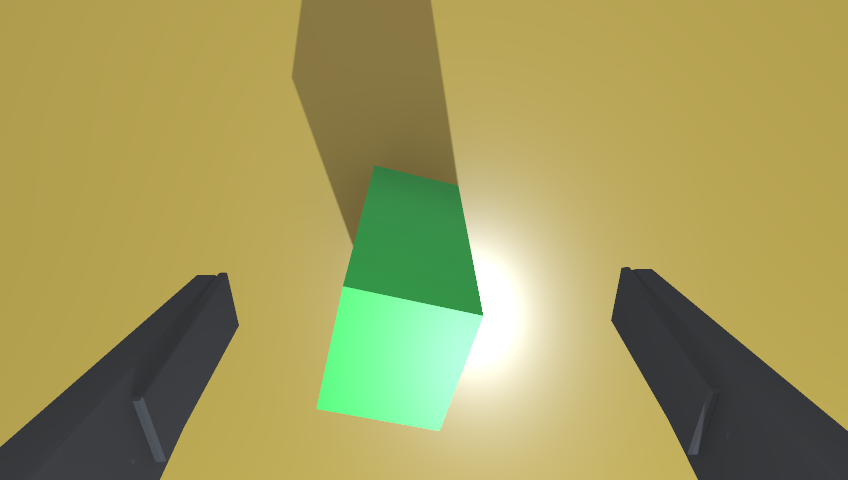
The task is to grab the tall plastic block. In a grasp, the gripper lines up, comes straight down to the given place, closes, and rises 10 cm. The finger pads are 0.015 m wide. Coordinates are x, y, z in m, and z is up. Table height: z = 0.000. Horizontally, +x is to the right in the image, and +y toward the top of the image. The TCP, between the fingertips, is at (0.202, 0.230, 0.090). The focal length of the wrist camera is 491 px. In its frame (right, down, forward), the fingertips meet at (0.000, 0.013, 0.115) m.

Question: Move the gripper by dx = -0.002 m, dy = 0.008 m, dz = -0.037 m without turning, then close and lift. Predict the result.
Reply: It slips out as the fingers close.
